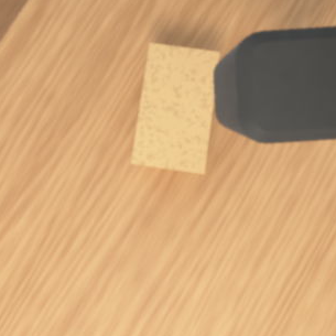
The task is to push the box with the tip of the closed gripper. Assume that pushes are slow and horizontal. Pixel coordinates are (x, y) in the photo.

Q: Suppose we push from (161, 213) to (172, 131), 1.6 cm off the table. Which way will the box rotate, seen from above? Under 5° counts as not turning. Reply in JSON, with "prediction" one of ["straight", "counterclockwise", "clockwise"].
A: {"prediction": "straight"}
